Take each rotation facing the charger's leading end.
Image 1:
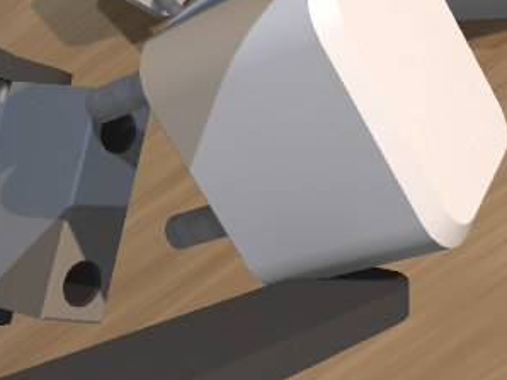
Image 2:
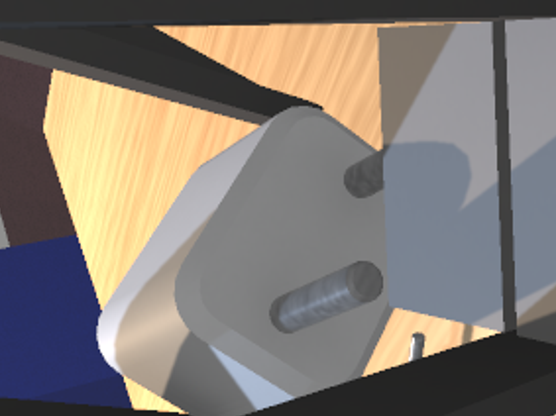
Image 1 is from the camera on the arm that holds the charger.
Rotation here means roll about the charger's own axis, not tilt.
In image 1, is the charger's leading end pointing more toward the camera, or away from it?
Away
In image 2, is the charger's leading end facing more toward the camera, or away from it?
Toward
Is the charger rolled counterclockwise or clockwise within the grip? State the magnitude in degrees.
Clockwise, 23.4 degrees
